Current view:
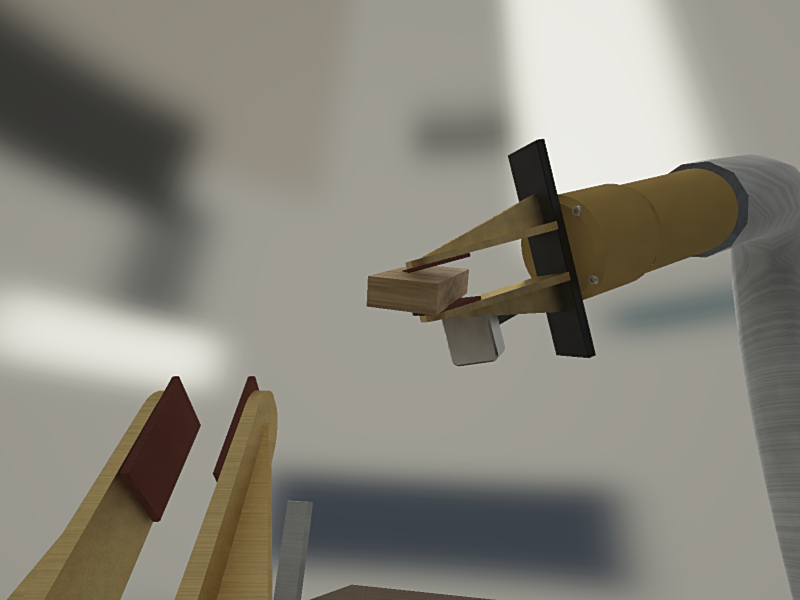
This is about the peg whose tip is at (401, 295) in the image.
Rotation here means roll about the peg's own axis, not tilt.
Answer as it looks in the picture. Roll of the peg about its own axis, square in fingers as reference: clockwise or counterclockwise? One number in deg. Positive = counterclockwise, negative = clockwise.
-19
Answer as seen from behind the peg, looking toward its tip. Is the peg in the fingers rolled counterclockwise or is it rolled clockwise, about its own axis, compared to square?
counterclockwise
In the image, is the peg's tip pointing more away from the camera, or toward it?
toward
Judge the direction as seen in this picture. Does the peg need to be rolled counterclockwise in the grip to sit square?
yes
